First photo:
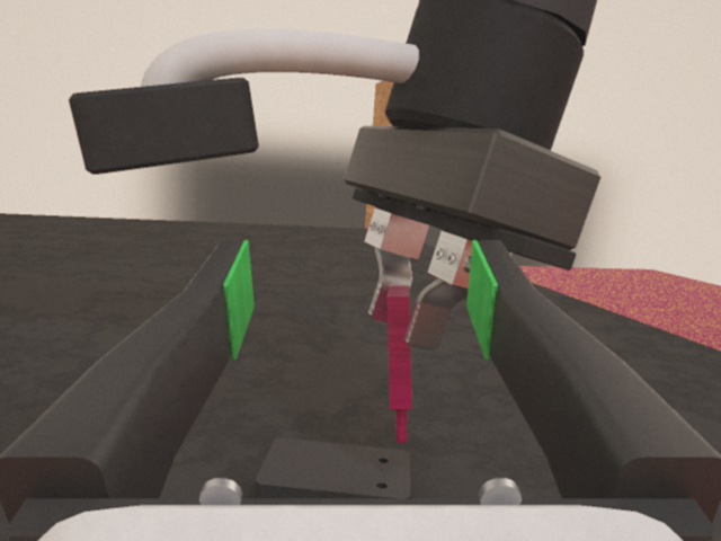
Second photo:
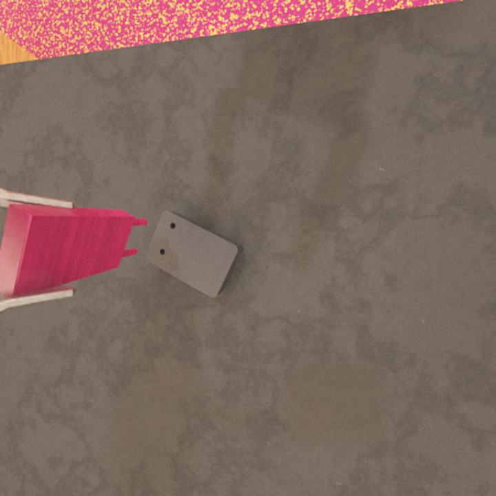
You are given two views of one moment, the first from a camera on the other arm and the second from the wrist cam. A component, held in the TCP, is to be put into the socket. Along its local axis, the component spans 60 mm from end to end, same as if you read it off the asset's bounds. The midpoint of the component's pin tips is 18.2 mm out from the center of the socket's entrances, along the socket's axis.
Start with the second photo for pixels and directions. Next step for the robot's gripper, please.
Swing the component's tail end 5.8 deg up in the image and 4.0 deg away from the camera, pivoting on its tip. Move the component 1.4 mm down in the image and 6.7 mm toward the camera. Then push it straight in.
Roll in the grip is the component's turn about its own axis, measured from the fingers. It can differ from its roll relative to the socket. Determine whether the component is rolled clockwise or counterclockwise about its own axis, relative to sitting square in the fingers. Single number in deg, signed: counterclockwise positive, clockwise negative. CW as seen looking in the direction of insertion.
-27.3
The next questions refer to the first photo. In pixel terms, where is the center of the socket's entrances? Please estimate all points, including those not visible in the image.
[382, 472]
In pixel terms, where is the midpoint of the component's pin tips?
[402, 432]
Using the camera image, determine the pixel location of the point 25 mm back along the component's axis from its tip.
[400, 373]
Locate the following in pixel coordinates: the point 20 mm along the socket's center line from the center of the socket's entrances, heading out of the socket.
[386, 428]
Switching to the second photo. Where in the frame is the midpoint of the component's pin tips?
[140, 236]
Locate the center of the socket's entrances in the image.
[167, 238]
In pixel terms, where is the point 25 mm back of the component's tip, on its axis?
[105, 241]
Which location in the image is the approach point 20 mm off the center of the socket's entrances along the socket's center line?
[147, 239]
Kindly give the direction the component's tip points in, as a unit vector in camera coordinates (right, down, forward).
[0.14, -0.15, 0.98]
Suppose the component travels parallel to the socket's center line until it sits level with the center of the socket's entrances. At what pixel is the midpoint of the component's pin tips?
[159, 237]
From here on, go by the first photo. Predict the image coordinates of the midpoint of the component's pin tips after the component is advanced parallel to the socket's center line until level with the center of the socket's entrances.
[398, 472]
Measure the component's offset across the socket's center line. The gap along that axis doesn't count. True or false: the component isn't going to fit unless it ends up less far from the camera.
True
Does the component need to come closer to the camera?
Yes.
